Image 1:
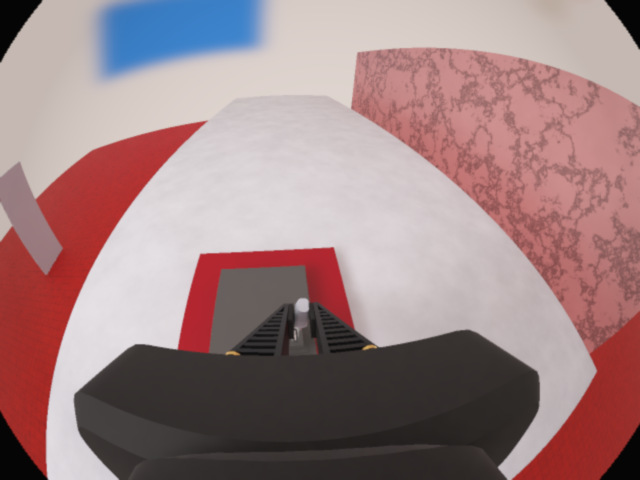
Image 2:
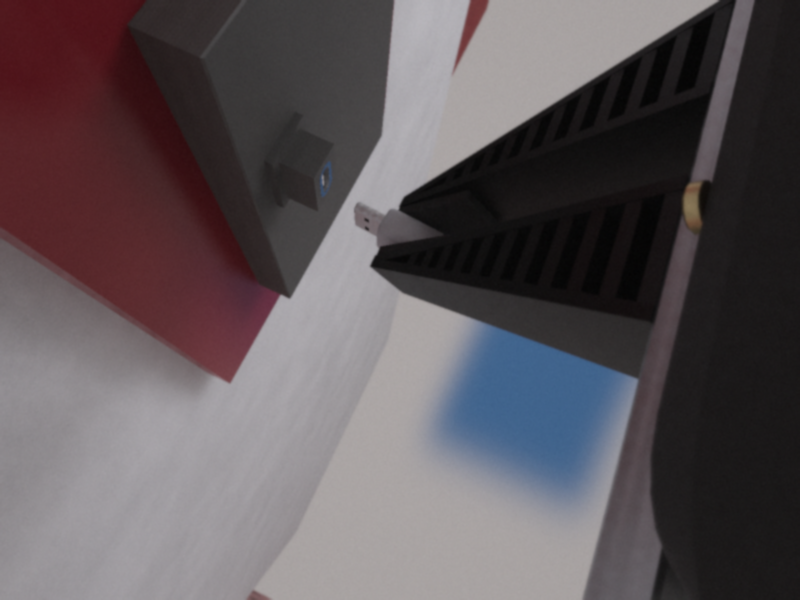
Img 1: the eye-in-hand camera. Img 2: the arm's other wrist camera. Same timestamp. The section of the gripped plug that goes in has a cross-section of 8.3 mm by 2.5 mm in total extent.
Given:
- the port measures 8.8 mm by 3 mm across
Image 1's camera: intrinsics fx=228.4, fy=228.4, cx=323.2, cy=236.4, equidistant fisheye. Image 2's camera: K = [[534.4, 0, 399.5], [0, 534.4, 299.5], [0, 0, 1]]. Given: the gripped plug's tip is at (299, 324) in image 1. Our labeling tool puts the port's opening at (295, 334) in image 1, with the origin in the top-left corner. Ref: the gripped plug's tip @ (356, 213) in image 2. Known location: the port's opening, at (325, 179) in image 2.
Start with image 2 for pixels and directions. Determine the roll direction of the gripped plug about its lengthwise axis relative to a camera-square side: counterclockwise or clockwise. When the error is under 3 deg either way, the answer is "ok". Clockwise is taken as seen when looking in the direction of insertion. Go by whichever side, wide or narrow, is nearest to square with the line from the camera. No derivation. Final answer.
clockwise
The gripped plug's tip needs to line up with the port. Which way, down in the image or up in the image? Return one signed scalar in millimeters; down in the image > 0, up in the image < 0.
-3.9
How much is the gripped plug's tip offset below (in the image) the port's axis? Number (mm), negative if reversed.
3.9
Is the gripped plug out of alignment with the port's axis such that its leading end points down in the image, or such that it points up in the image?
up
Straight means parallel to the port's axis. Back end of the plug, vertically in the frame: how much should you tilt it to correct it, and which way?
2.8°, up
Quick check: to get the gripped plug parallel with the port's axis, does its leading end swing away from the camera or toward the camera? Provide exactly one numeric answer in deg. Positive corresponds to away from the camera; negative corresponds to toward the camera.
-5.9
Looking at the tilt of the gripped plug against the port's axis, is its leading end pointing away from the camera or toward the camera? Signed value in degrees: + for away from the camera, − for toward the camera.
5.9
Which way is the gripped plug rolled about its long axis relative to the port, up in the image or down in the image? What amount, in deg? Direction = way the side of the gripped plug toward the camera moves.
up, 2.9 deg
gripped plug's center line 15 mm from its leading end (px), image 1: (301, 313)
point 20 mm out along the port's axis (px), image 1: (293, 320)
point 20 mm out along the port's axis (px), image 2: (408, 217)
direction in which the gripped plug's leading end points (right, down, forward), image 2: [-0.87, -0.47, 0.15]
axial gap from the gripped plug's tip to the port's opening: 9.1 mm
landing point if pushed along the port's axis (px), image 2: (319, 196)
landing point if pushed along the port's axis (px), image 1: (299, 330)
